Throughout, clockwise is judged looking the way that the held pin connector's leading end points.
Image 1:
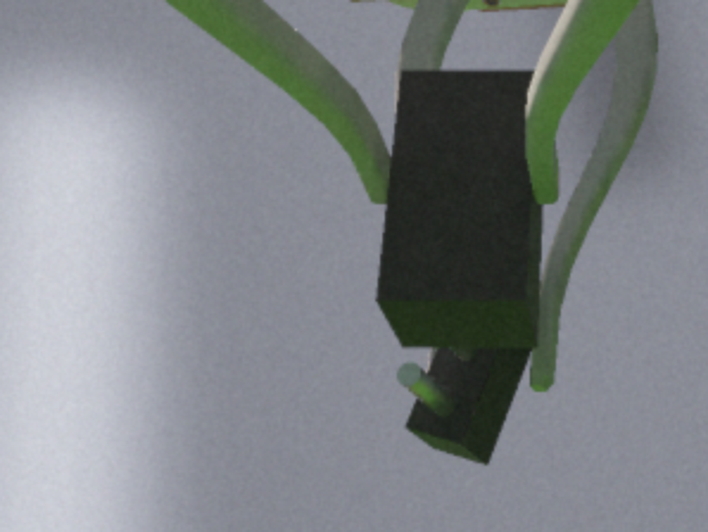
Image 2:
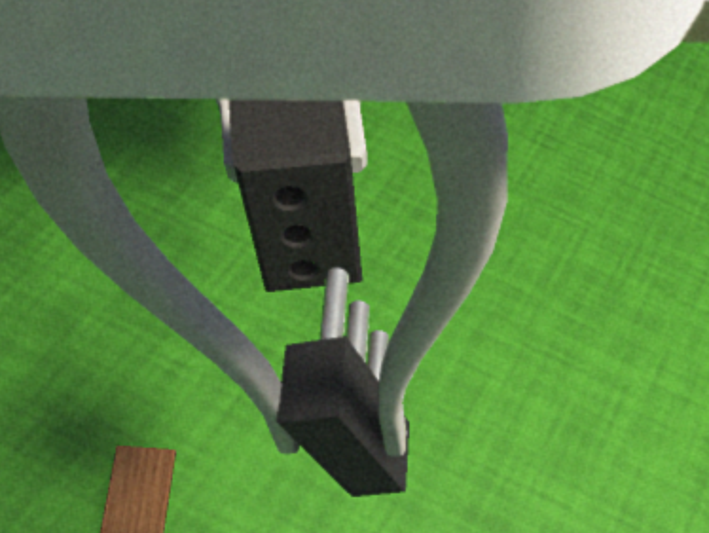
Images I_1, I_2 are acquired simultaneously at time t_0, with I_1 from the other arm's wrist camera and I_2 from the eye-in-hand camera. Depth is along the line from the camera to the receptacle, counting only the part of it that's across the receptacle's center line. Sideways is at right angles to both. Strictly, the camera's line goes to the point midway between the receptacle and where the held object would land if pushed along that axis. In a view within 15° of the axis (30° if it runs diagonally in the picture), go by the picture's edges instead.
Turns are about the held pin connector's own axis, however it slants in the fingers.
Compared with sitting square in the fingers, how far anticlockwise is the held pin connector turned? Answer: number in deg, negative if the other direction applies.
16
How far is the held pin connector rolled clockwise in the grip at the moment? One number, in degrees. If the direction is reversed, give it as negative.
-16
